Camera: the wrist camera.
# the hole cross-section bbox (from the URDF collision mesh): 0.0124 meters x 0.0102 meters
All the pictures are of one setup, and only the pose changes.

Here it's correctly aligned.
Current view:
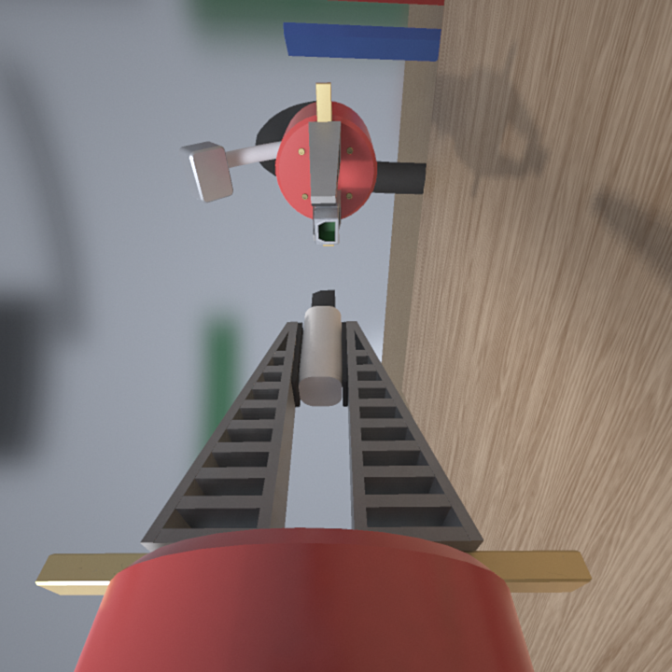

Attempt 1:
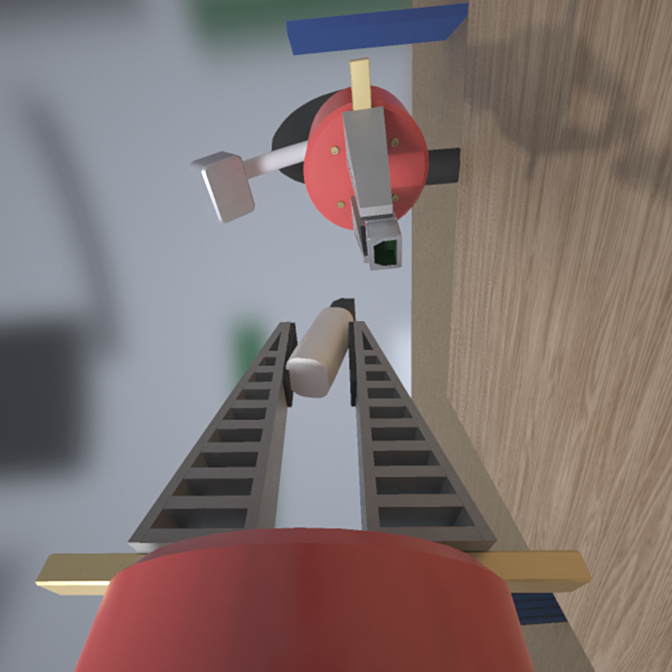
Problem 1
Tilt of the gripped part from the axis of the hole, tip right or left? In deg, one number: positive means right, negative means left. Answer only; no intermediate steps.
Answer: 14

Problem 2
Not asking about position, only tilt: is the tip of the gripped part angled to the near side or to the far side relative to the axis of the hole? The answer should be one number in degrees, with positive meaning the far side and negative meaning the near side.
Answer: 14

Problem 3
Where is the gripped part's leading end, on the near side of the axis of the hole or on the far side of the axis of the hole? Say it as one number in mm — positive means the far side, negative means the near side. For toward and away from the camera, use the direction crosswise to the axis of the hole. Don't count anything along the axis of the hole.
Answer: 18.0

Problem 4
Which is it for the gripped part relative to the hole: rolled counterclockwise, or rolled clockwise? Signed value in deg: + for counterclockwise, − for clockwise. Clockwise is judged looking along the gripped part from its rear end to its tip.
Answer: 0
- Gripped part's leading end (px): (344,310)
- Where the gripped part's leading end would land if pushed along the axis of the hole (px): (344,292)
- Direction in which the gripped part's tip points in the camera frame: [0.26, -0.51, 0.82]
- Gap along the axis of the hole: 13.3 mm

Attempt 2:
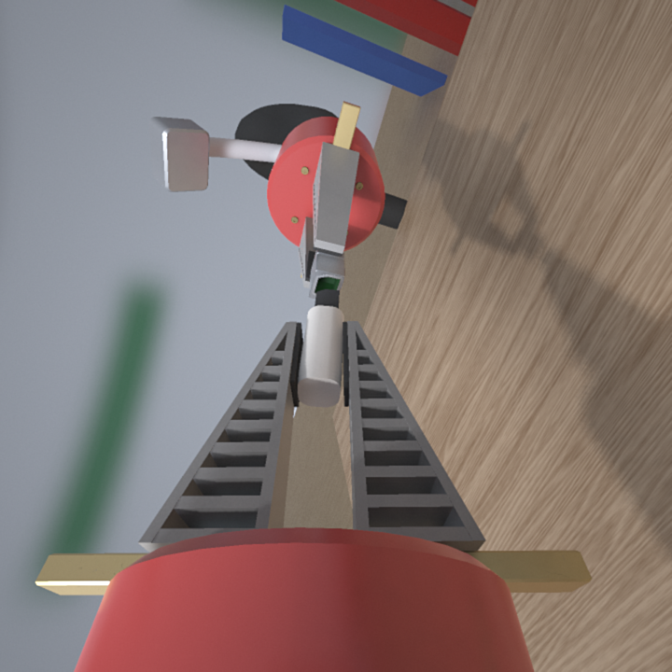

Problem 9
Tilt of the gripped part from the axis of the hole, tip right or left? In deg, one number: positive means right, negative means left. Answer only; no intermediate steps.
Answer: 2

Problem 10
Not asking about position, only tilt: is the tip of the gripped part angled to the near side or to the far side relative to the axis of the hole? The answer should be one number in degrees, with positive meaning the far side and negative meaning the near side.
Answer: -1

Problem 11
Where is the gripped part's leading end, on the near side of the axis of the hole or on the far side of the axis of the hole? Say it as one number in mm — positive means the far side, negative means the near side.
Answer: -2.0

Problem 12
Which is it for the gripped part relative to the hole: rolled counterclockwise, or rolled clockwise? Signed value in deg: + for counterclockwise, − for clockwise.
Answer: 12
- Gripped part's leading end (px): (327,300)
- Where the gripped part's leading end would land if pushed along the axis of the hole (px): (327,284)
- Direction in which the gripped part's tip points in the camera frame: [0.04, -0.69, 0.72]
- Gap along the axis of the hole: 12.5 mm

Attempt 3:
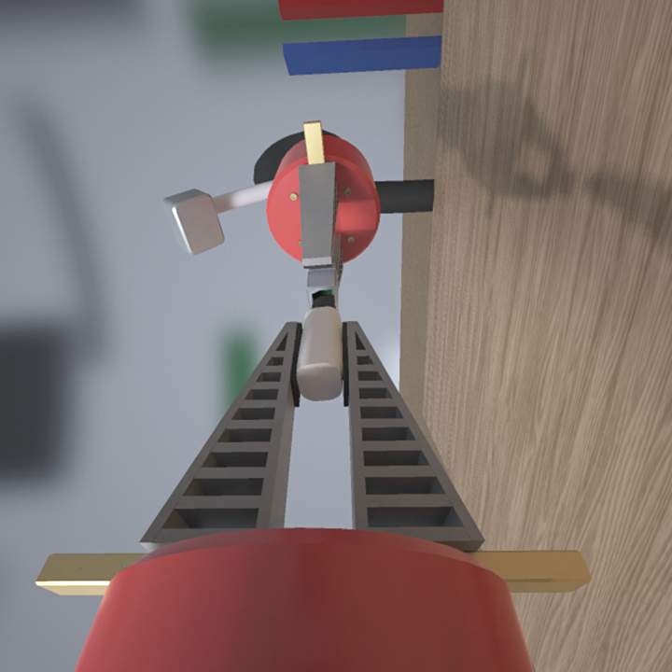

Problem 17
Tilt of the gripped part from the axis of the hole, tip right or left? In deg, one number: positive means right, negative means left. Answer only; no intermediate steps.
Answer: 1

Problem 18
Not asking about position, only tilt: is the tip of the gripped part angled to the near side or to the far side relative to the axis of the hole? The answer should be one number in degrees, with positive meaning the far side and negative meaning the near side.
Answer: 8

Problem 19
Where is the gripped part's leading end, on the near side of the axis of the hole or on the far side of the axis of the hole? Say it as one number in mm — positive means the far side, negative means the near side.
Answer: -5.6

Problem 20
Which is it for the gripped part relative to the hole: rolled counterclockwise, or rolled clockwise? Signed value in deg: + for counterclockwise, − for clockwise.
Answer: 2
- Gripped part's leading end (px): (324,307)
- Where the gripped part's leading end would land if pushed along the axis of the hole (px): (325,291)
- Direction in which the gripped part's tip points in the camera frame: [0.01, -0.55, 0.83]
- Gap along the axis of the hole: 13.4 mm

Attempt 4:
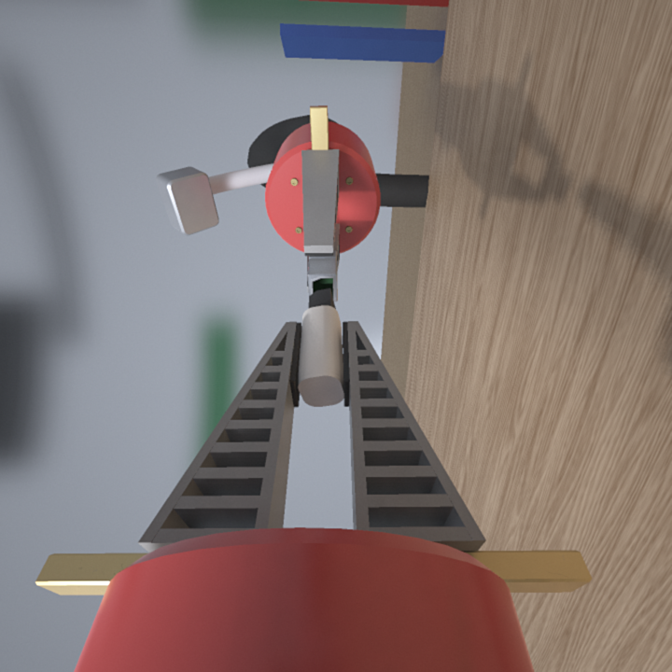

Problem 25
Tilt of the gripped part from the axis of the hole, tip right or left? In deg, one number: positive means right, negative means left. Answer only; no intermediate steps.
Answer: -1

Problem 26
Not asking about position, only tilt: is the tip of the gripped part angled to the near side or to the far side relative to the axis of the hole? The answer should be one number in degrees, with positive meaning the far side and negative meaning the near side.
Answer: 0

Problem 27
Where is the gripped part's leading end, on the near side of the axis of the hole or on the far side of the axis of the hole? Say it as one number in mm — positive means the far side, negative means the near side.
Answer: -4.9

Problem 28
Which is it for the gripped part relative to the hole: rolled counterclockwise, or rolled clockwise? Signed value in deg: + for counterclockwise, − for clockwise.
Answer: 11
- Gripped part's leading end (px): (322,301)
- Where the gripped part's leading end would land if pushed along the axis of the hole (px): (323,280)
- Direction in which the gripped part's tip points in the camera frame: [-0.02, -0.68, 0.73]
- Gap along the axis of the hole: 16.2 mm

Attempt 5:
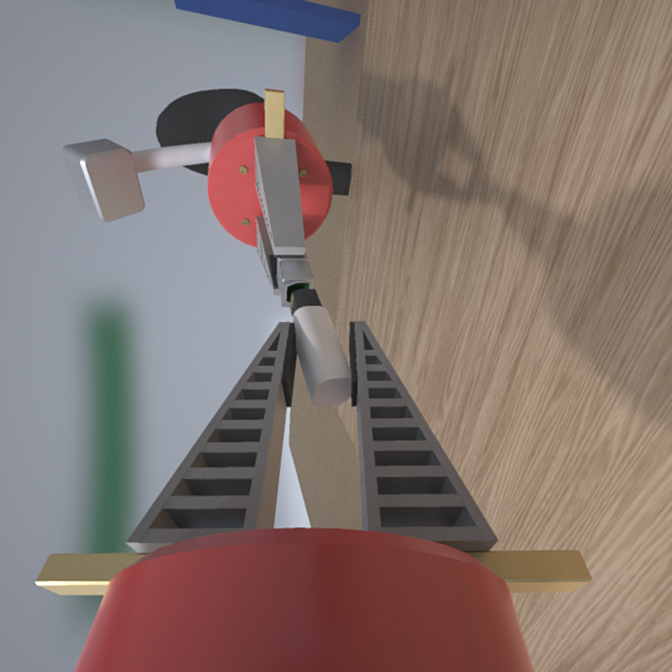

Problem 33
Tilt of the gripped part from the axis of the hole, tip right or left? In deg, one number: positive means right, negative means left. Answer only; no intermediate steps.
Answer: -4

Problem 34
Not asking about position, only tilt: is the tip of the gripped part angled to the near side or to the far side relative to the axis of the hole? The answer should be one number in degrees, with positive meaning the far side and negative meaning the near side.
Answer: -1

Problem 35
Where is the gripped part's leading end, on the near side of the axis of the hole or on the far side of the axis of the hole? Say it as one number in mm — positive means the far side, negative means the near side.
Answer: -3.5

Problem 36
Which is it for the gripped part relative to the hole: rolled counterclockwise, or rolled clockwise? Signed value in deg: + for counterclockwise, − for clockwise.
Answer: -5
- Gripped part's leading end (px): (301,299)
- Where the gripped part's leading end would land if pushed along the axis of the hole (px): (299,287)
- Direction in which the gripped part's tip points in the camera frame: [-0.28, -0.70, 0.66]
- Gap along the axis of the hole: 8.7 mm
